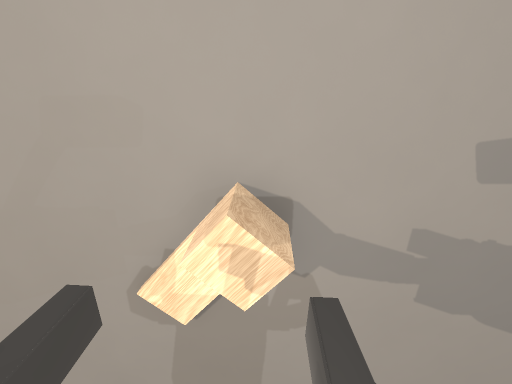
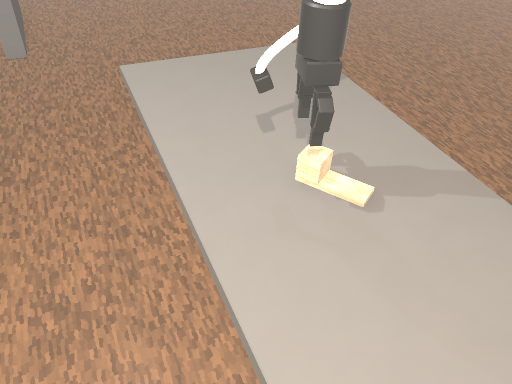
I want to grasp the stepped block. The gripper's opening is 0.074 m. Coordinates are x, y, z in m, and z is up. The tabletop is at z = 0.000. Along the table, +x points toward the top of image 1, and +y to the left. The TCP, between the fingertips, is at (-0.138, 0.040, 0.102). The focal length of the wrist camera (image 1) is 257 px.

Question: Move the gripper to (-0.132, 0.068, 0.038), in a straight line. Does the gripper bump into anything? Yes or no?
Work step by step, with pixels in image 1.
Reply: Path of the gripper's tip: (201, 311) to (179, 213)
Height above the table: 0.102 m to 0.038 m
After 0.056 m, a finger hits the stepped block at (251, 243).
Answer: Yes

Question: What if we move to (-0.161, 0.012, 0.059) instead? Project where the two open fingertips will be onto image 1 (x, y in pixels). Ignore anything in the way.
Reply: (207, 277) and (345, 284)
